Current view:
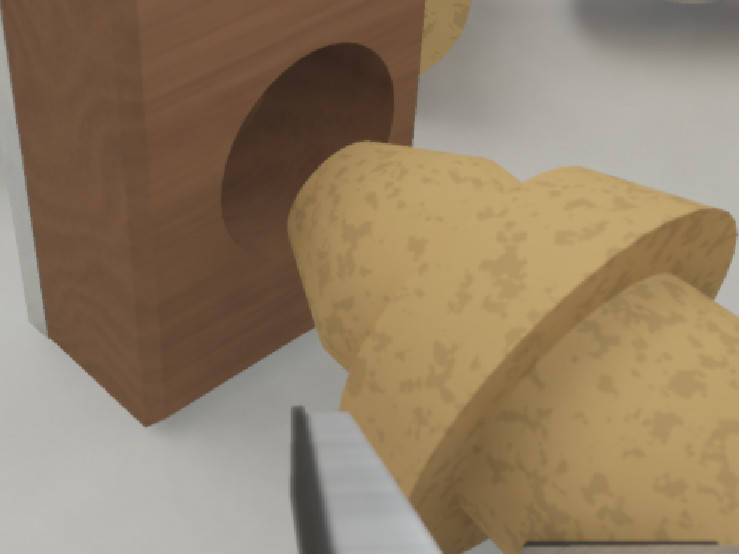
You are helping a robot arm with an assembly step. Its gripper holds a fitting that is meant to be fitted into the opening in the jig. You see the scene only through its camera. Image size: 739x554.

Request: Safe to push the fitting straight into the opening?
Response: Not yet. Tilt the fitting's rear end 7.7° toward the top of the picture and 4.7° nearer to the camera, pivoting on its tip. Move the fitting 3 mm toward the top of the picture. Then guide it straight in.
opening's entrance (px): (311, 154)
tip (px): (336, 195)
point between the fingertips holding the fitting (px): (654, 482)
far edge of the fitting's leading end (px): (363, 210)
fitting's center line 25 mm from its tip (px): (485, 323)
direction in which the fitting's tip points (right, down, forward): [-0.58, -0.59, 0.57]
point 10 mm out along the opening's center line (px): (368, 188)
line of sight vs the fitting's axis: 61.3°
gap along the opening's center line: 7 mm
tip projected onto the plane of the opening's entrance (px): (298, 171)
